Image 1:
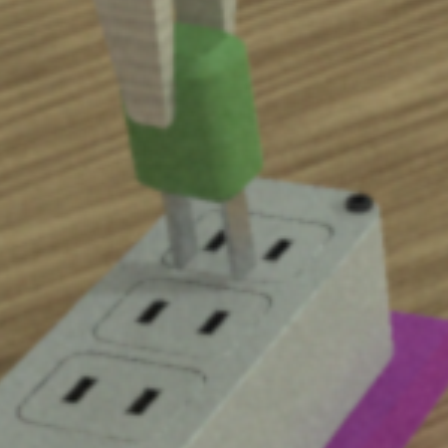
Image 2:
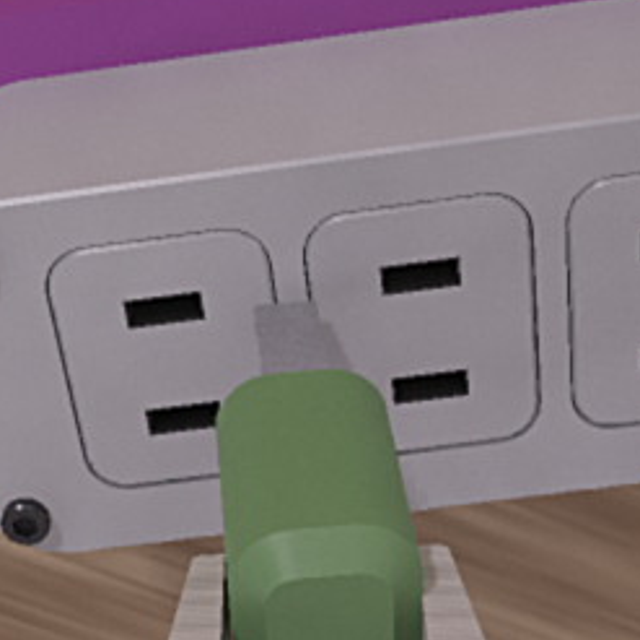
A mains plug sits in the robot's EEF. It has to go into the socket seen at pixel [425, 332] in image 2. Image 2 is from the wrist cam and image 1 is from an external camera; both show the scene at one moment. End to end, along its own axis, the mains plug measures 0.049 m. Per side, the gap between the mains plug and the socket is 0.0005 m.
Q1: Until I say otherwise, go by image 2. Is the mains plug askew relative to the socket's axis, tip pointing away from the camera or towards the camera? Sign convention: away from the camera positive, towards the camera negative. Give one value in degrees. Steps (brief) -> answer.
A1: Tip at [287, 364]
30 mm back along its center line: [312, 529]
If it were straight, that would be at [297, 529]
The difference has a component of 2.3 px away from the camera
At about 9.28 px/mm, that's 2.3 / 9.28 = 0.2 mm
Its rear end leans asin(0.2 / 30) = 0° that way
So: 0
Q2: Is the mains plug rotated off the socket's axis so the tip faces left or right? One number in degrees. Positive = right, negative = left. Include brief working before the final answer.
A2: Tip at [287, 364]
30 mm back along its center line: [312, 529]
If it were straight, that would be at [297, 529]
The difference has a component of 14.7 px right
At about 11.14 px/mm, that's 14.7 / 11.14 = 1.3 mm
Its rear end leans asin(1.3 / 30) = 2° that way, so its tip points left
So: -2
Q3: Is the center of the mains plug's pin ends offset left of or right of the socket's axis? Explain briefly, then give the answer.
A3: Tip at [287, 364], socket at [425, 332]
Gap along the axis ≈ 1.7 mm
Pushed straight in, it lands at [287, 355]
Its miss has a component of 140.0 px left
Scale that way ≈ 9.74 px/mm
Offset = 140.0 / 9.74 = 14.4 mm
So: left
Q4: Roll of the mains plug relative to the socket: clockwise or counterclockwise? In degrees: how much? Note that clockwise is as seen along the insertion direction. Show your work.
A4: Across its tip, its midline runs from [257, 366] to [318, 361]
Matched to the socket, that would run from [257, 368] to [318, 359]
So it's rolled about 5° clockwise
So: 5 degrees clockwise
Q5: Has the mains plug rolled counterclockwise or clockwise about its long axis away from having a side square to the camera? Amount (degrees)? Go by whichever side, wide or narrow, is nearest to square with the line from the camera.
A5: 5 degrees clockwise
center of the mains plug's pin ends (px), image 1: [215, 268]
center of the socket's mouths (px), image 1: [182, 317]
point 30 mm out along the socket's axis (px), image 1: [163, 173]
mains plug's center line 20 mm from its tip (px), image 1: [200, 177]
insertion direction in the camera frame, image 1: [0.06, 0.91, 0.42]
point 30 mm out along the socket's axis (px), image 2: [454, 493]
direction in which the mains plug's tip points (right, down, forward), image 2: [-0.06, -0.63, 0.78]
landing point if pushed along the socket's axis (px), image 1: [216, 276]
